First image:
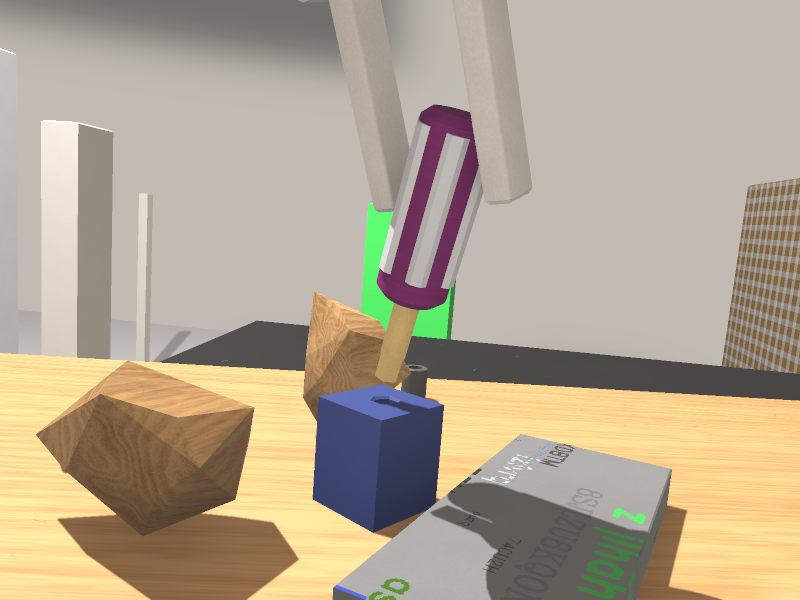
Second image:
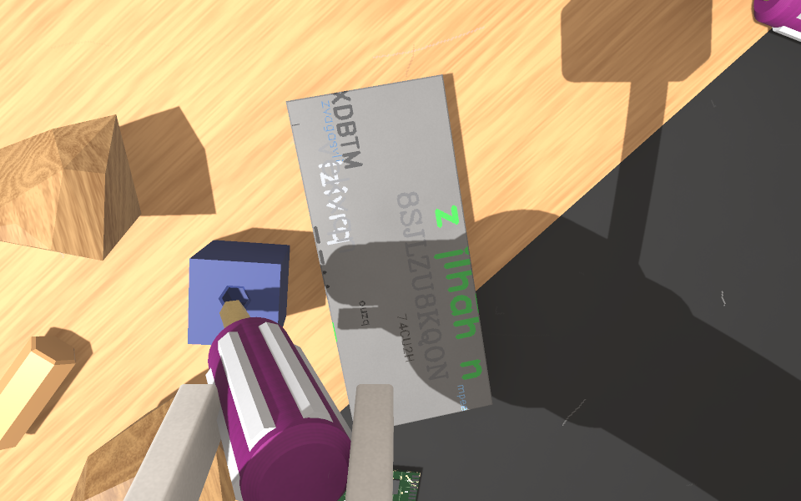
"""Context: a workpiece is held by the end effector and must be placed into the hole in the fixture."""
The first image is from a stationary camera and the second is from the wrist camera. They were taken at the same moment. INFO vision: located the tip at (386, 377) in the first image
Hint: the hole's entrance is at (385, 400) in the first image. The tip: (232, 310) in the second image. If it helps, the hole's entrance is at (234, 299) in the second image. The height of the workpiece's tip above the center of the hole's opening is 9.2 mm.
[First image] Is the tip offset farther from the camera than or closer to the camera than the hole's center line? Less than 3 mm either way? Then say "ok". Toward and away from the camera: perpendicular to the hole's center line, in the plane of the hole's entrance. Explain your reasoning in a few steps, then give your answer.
The first image: tip at (386, 377), hole at (385, 400)
The second image: tip at (232, 310), hole at (234, 299)
Let g be the gap along the axis, d the offset away from the first image's camera, and s the offset to the right in the first image
s ≈ -0.5 mm
In the first image it looks 8.4 mm out along the axis: 0.96 g + 0.28 d = 8.4
In the second image it looks 1.5 mm across the axis (right is positive): -0.96 d + 0.28 s = 1.5
Solving: g = 9.2 mm, d = -1.7 mm
Answer: ok
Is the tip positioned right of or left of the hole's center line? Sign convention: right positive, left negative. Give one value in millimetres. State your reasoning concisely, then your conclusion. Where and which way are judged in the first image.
Tip at (386, 377), hole at (385, 400)
Gap along the axis ≈ 9.2 mm
Pushed straight in, it lands at (384, 401)
Its miss has a component of 1.3 px left
Scale that way ≈ 2.66 px/mm
Offset = 1.3 / 2.66 = 0.5 mm
Answer: -0.5
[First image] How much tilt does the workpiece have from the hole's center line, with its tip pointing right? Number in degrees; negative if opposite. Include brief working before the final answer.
Tip at (386, 377)
50 mm back along its center line: (421, 255)
If it were straight, that would be at (396, 243)
The difference has a component of 25.4 px right
At about 2.84 px/mm, that's 25.4 / 2.84 = 8.9 mm
Its rear end leans asin(8.9 / 50) = 10° that way, so its tip points left
Answer: -10
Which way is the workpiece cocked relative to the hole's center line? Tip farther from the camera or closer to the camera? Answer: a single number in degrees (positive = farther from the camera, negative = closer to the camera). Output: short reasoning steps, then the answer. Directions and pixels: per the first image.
If it were straight, the workpiece would be seen about 76° from end-on
It's seen about 60° from end-on
Its rear end leans 76 - 60 = 16° closer to the camera, so its tip points farther from the camera
Answer: 16
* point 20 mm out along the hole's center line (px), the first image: (389, 348)
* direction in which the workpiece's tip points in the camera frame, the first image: [-0.25, 0.88, 0.41]
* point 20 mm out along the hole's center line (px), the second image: (224, 315)
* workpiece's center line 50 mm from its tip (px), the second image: (259, 375)
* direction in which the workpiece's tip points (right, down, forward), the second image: [-0.42, -0.28, 0.86]
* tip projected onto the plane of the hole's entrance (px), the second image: (236, 303)
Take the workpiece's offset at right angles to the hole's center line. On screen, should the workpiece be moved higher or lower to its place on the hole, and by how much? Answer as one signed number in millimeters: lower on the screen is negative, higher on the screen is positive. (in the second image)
+1.6 mm
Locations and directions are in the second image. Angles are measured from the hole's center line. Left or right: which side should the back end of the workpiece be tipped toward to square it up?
Left
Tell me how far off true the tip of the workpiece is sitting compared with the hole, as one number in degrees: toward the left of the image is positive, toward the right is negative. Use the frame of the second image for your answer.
19°
